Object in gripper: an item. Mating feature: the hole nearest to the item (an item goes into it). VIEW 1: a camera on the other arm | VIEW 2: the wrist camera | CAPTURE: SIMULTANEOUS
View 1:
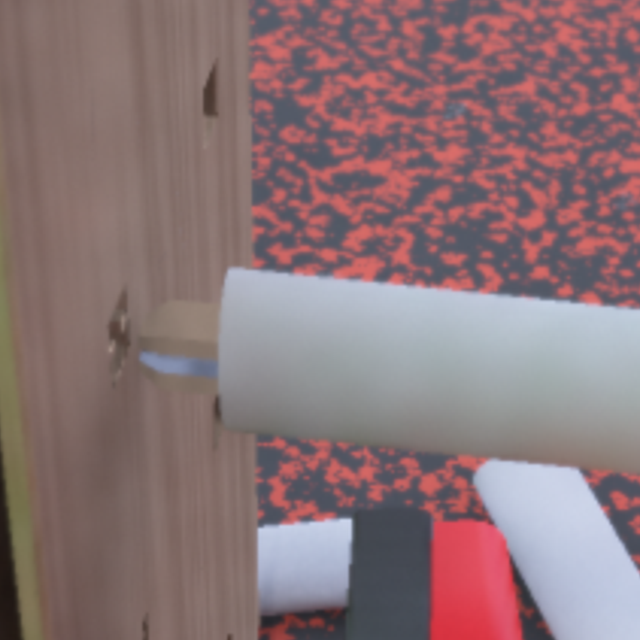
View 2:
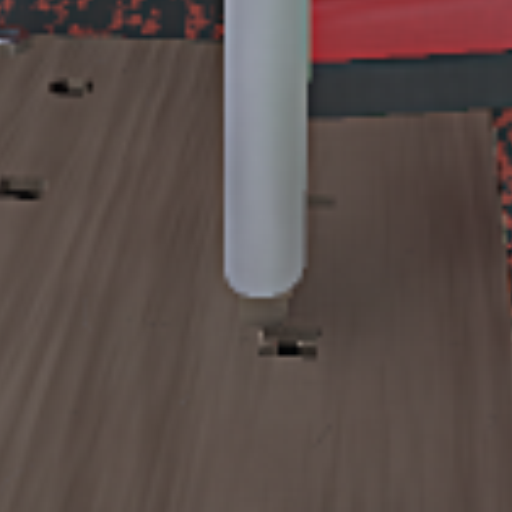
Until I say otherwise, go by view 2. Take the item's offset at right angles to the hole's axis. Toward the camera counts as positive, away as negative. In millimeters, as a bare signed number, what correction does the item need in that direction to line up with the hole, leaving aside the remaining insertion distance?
2.2
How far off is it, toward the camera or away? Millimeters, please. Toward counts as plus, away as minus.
-2.2 mm
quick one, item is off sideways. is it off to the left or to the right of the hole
to the left
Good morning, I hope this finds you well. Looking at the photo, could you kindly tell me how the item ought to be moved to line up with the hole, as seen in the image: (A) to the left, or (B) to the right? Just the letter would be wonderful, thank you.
B
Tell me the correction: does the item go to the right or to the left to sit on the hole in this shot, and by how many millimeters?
To the right, 2.3 millimeters
